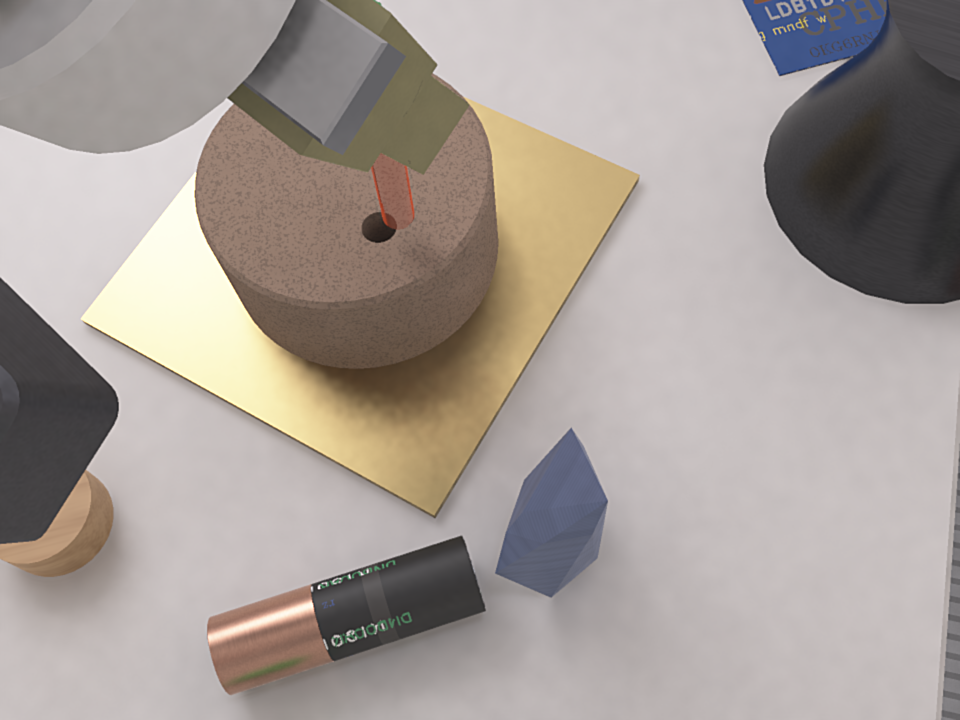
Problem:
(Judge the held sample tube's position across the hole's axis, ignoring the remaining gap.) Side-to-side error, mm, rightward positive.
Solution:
5.8 mm
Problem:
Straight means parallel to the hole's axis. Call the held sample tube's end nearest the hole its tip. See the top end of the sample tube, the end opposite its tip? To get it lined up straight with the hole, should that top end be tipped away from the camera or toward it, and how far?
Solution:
Away from the camera, 5 degrees.
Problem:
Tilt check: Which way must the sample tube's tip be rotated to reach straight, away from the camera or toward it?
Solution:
The tip must be rotated 5° toward the camera.
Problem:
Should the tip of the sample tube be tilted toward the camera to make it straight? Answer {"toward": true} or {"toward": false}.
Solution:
{"toward": true}
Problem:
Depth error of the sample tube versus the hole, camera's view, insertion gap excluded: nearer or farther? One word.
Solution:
nearer
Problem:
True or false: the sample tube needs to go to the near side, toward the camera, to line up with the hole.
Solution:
False
